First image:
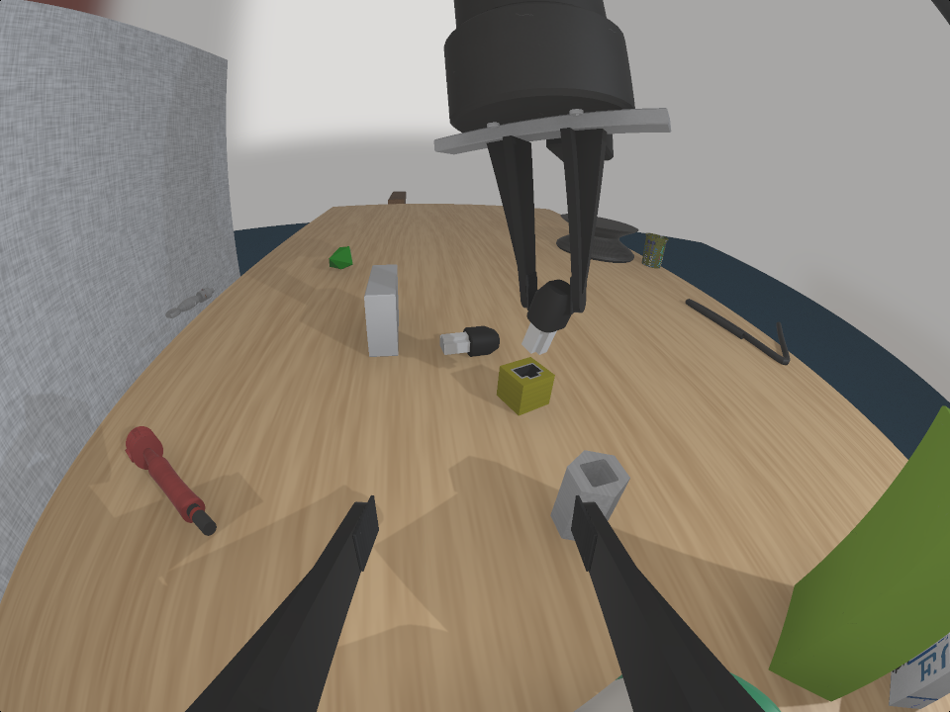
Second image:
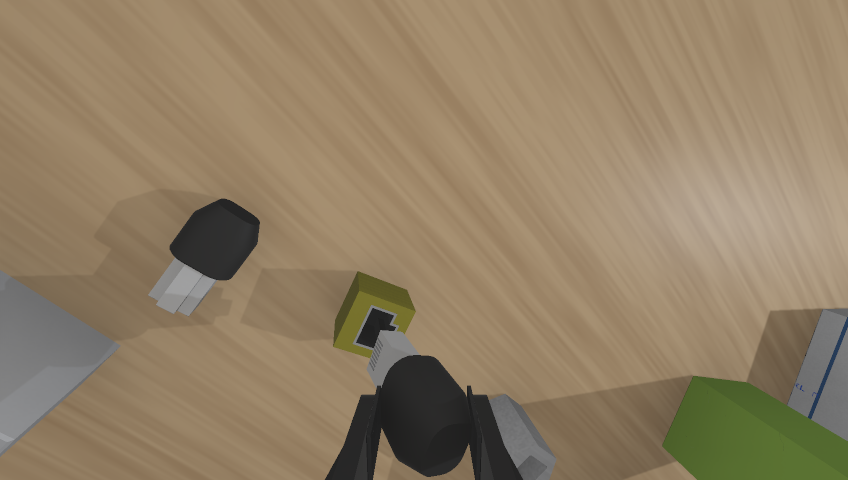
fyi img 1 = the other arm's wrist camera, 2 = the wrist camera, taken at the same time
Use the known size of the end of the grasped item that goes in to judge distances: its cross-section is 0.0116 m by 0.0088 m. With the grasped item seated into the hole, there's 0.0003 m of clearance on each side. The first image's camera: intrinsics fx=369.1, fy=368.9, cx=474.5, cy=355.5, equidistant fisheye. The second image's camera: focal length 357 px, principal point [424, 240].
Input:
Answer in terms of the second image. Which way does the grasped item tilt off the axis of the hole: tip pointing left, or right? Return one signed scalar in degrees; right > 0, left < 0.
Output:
-15
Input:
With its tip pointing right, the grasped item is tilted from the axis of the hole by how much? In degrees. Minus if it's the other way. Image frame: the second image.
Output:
-15
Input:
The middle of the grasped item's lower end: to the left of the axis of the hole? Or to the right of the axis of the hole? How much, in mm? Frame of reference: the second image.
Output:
2 mm right
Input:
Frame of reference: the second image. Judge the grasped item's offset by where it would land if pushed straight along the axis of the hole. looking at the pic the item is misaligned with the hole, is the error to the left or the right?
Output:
to the right
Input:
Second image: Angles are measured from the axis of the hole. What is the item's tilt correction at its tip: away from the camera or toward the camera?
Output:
The tip needs 7° away from the camera.
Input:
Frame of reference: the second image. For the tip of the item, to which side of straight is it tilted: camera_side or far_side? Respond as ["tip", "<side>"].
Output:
["tip", "camera_side"]
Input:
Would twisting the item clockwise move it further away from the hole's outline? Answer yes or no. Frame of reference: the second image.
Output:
No
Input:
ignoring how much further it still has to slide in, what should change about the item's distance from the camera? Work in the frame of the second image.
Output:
make it farther
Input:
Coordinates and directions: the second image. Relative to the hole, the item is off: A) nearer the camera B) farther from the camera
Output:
A
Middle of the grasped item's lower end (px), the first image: [534, 346]
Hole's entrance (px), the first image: [527, 370]
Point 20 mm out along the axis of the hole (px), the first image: [533, 332]
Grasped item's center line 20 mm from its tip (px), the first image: [550, 311]
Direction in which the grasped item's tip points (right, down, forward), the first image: [-0.23, 0.70, 0.67]
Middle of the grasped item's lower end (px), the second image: [384, 349]
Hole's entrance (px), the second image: [375, 328]
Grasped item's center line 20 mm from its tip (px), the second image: [417, 402]
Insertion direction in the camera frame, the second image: [-0.20, -0.25, 0.95]
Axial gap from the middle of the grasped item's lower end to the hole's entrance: 13 mm
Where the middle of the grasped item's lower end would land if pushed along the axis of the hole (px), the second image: [379, 325]
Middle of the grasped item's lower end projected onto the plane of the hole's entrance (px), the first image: [530, 370]
